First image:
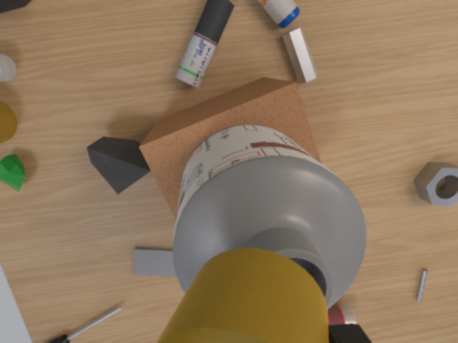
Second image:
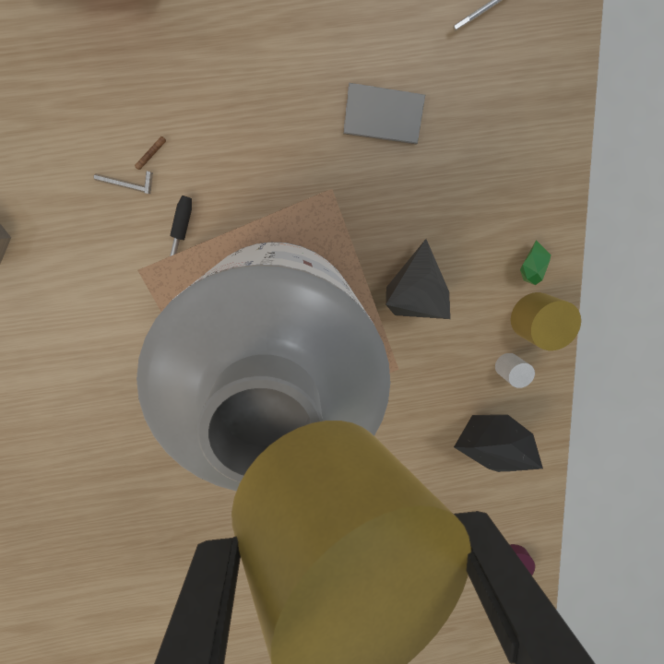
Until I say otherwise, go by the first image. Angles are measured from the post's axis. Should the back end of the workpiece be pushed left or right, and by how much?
Right, 19°

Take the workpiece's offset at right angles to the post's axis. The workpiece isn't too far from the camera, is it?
No, it isn't.

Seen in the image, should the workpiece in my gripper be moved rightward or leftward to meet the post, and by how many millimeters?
Rightward, 10.7 mm

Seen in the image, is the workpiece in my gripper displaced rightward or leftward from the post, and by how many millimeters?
Leftward, 10.7 mm

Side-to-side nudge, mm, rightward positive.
10.7 mm
